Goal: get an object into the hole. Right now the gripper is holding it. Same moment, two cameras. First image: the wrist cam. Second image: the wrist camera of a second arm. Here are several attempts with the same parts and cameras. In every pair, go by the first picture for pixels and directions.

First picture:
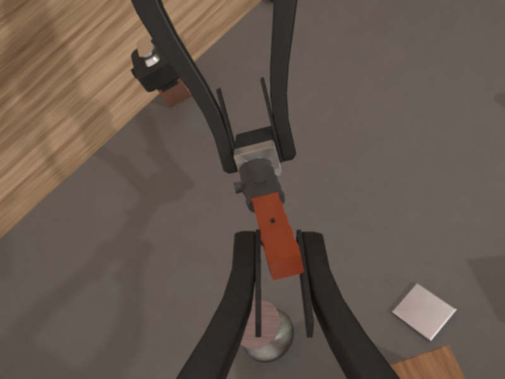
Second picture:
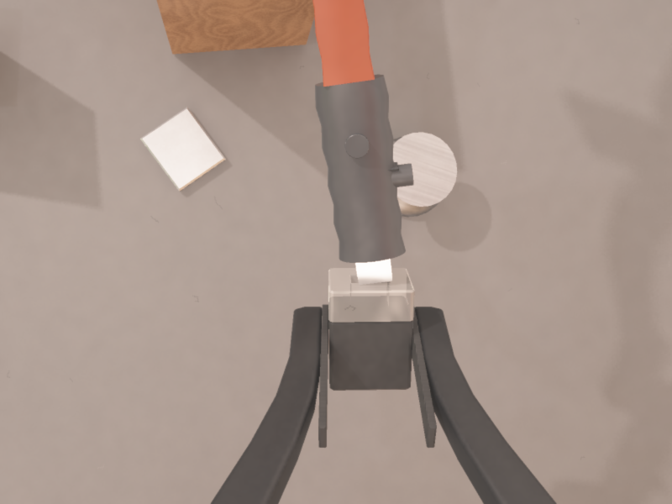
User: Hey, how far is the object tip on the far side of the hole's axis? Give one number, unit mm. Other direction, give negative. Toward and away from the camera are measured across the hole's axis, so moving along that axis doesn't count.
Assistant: -2
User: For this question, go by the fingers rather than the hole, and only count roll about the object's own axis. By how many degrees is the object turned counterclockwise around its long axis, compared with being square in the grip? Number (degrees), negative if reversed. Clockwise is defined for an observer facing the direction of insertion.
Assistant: 13
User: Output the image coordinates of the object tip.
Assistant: [253, 162]
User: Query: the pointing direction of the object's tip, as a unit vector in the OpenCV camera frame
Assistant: [-0.10, -0.39, 0.92]

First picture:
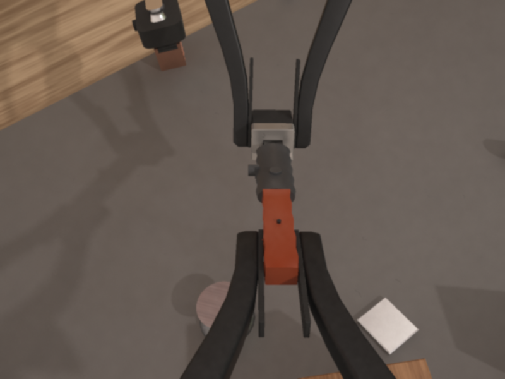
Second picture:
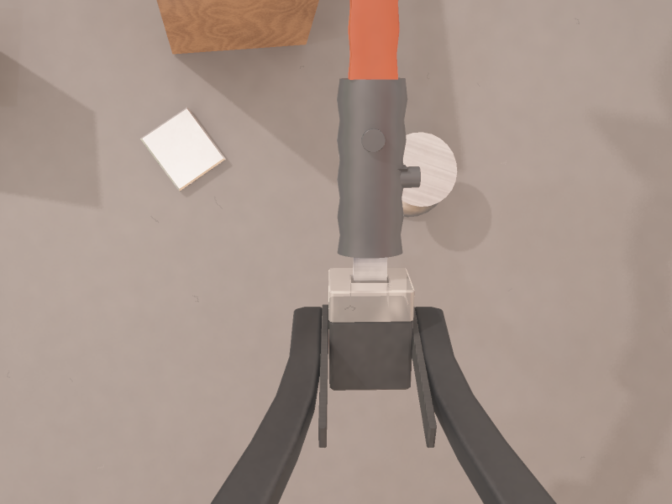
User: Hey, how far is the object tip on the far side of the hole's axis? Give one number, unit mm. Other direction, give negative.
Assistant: 0
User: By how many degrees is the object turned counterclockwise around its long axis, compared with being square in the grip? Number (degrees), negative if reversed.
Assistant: 0
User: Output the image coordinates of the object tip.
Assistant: [272, 145]
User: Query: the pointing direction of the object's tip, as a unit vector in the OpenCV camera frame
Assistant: [0.01, -0.50, 0.86]

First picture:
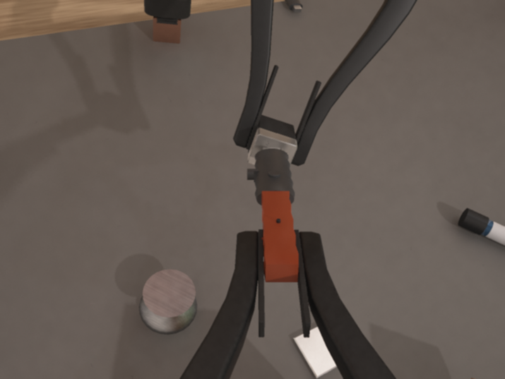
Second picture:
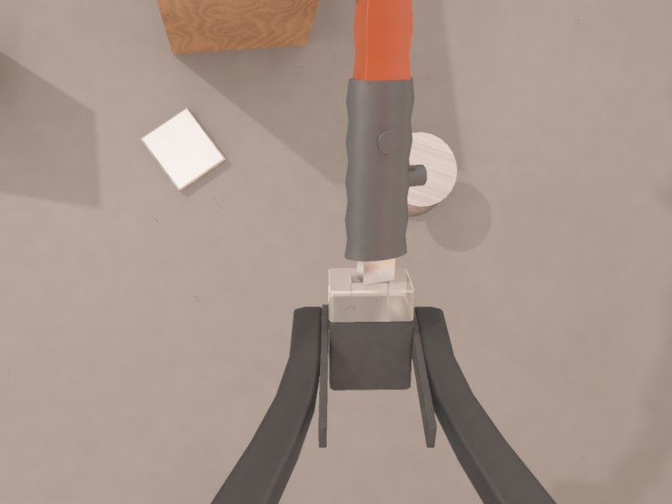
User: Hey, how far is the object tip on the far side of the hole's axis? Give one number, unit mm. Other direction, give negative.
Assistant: -2
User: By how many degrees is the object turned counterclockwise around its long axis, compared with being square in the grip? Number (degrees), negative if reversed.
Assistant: 0
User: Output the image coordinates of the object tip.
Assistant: [271, 151]
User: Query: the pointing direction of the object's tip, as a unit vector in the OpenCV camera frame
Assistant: [0.00, -0.46, 0.89]

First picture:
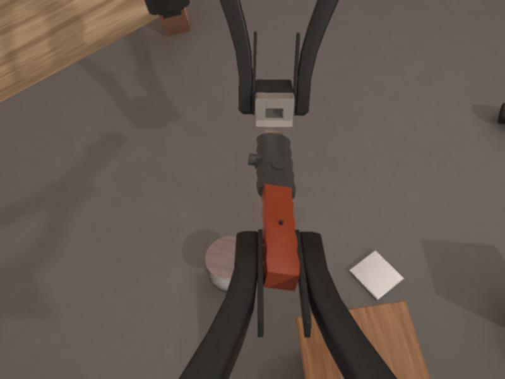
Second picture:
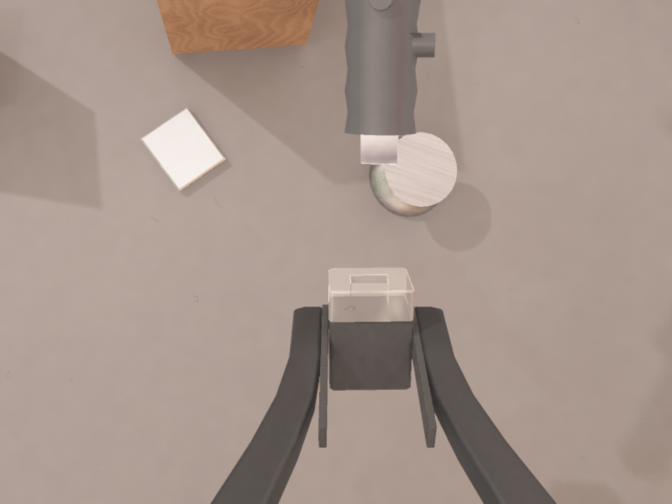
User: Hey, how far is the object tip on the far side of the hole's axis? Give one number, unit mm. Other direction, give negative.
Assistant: -3
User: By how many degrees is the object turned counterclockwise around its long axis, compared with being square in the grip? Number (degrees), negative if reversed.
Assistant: -9
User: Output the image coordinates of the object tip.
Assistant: [273, 134]
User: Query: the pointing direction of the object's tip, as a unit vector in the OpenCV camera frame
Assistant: [0.01, -0.58, 0.82]

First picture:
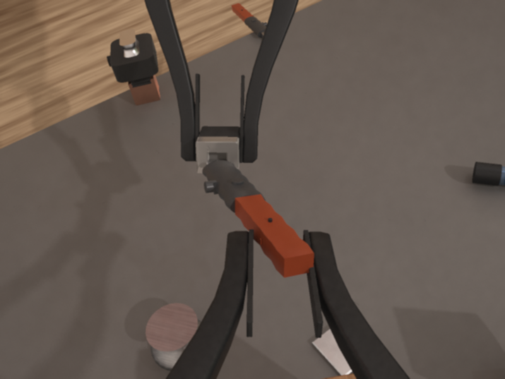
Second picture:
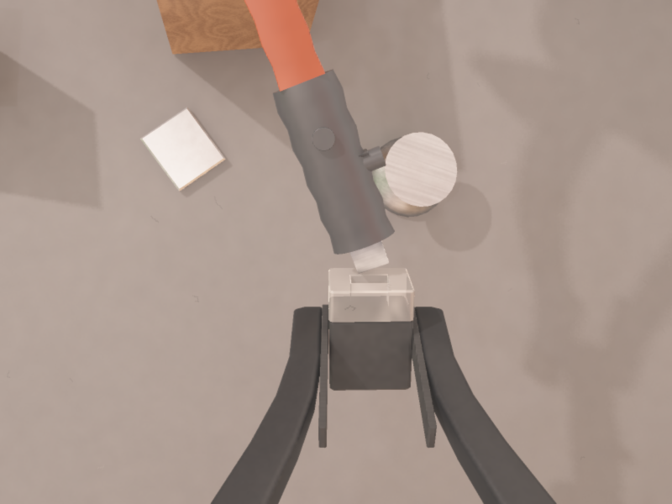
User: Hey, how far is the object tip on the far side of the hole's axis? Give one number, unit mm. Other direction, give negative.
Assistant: 2
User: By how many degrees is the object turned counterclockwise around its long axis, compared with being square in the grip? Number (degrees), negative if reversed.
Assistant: 0
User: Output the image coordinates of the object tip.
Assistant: [214, 164]
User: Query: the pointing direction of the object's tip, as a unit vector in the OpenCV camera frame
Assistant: [-0.34, -0.37, 0.86]
